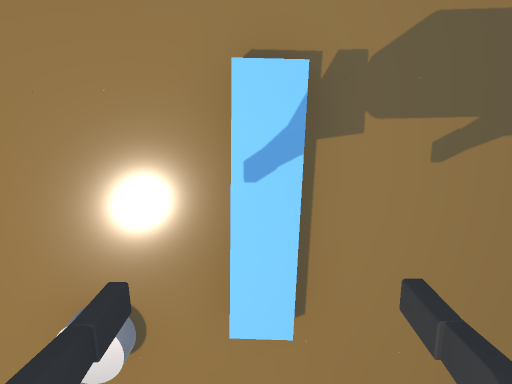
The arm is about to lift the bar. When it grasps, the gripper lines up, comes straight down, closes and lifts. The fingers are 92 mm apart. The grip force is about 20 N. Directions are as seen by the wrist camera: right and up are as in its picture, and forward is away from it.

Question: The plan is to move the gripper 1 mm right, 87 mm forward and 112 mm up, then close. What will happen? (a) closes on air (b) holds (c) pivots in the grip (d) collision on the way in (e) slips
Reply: b

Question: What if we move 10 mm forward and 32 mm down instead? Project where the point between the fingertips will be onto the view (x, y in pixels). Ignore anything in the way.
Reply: (263, 372)

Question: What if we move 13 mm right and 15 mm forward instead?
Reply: (295, 284)

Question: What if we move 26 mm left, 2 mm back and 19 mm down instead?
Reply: (185, 355)

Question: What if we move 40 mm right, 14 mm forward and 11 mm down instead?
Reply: (367, 312)

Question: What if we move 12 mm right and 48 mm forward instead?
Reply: (286, 265)

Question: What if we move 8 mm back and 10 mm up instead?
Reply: (264, 273)

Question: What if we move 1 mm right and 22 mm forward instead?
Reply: (266, 279)

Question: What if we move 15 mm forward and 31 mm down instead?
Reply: (263, 364)
